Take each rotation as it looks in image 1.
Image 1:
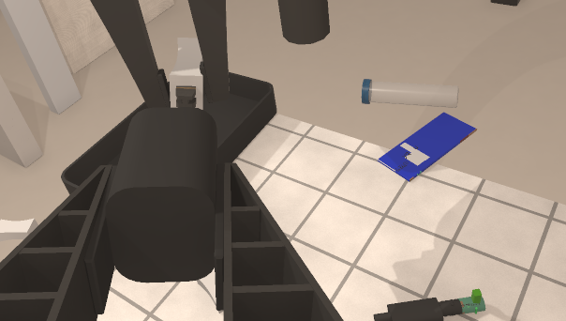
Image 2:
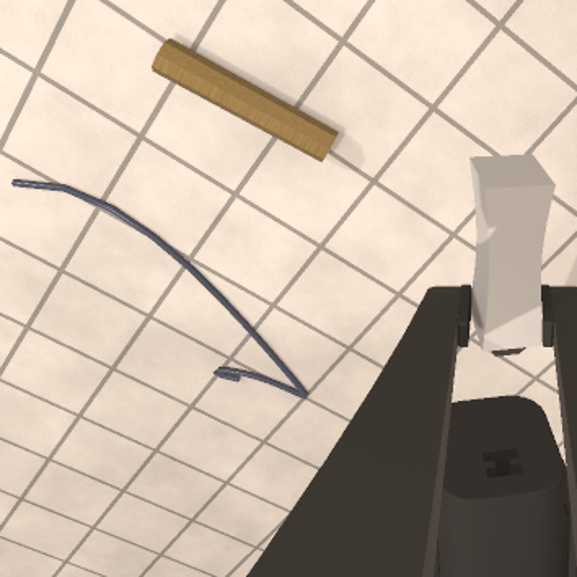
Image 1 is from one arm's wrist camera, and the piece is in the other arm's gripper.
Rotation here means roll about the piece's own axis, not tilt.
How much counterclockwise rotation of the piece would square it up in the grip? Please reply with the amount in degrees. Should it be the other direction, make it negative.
12
